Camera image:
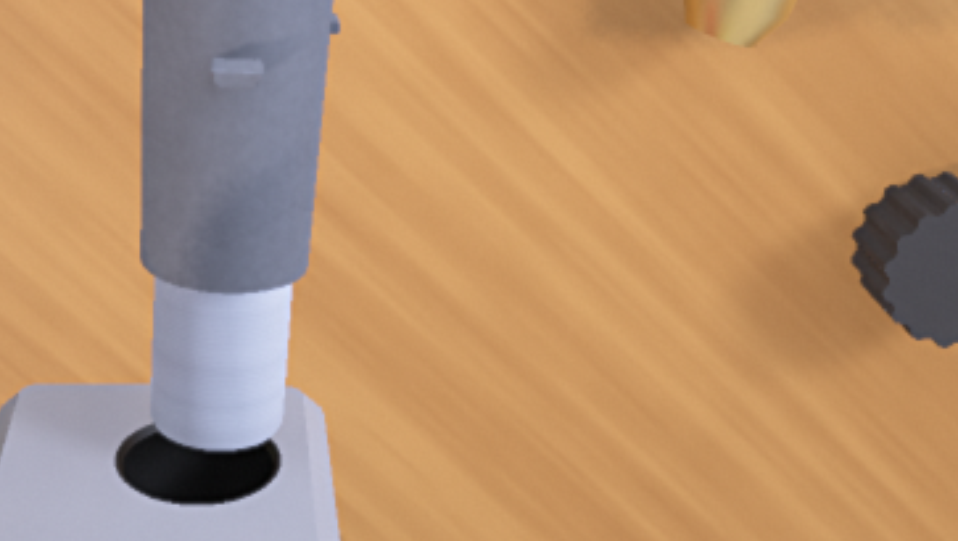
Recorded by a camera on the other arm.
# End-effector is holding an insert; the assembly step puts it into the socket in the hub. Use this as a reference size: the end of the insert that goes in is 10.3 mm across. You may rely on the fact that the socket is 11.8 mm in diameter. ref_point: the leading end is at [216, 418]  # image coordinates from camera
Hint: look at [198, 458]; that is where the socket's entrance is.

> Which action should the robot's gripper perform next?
Shift the insert 1 mm to the left and 1 mm nearer to the camera. Then guide it straight in.
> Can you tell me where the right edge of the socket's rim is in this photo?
[274, 458]
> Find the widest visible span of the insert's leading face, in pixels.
126 px
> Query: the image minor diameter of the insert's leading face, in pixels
61 px
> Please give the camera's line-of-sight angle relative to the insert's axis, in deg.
61°
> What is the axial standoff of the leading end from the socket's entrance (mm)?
3 mm
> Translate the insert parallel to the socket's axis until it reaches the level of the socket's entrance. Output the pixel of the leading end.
[215, 450]
